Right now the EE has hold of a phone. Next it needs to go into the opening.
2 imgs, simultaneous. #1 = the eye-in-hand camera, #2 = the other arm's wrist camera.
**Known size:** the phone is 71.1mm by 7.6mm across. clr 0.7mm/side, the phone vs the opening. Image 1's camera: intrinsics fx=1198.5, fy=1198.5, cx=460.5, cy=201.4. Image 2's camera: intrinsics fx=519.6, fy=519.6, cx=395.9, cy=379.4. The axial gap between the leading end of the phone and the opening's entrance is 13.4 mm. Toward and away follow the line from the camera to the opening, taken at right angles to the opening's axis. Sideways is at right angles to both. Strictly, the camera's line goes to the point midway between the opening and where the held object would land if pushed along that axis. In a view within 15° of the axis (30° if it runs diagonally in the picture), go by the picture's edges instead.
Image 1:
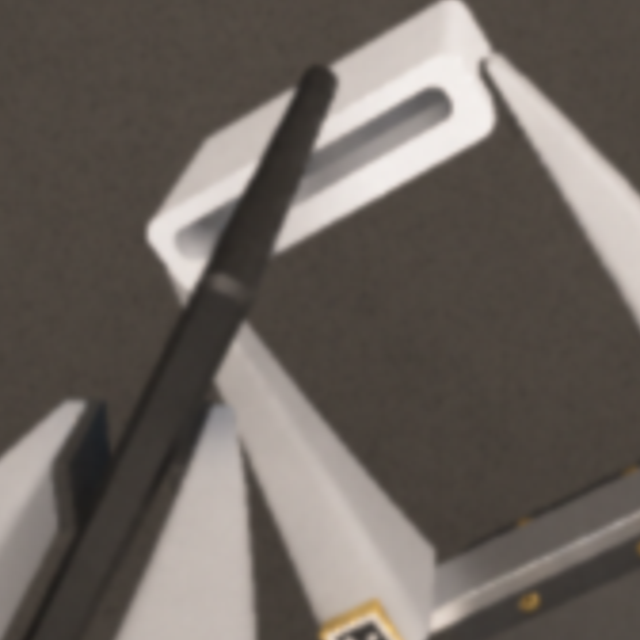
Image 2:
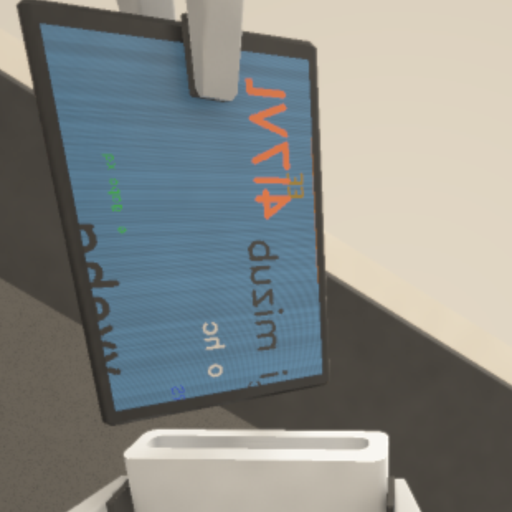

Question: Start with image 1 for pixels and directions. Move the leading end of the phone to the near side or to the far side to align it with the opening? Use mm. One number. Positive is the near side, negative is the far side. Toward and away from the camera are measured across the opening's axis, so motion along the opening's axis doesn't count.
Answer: 6.5
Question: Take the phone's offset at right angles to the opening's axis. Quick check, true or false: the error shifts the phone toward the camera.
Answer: False
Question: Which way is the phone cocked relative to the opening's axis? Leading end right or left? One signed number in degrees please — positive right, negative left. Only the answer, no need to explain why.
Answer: 0
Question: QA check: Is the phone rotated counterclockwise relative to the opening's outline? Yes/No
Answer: Yes
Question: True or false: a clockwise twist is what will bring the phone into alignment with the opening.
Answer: True
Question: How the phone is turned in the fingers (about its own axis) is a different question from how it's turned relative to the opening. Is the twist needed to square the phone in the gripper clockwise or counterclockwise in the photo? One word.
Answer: counterclockwise
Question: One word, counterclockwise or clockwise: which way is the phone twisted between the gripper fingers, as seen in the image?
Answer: clockwise
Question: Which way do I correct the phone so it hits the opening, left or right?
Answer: right
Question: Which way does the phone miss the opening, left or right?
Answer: left
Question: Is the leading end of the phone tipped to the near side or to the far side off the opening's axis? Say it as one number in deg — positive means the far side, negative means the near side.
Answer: 0
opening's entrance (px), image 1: [310, 176]
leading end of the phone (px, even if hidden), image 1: [257, 209]
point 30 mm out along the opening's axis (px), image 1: [290, 227]
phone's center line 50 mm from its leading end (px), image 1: [208, 315]
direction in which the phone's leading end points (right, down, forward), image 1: [0.01, -0.36, 0.93]
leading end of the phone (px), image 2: [227, 401]
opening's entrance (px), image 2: [258, 442]
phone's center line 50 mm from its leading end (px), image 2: [209, 242]
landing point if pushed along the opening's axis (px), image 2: [231, 438]
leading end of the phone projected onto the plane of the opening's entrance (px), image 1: [267, 187]
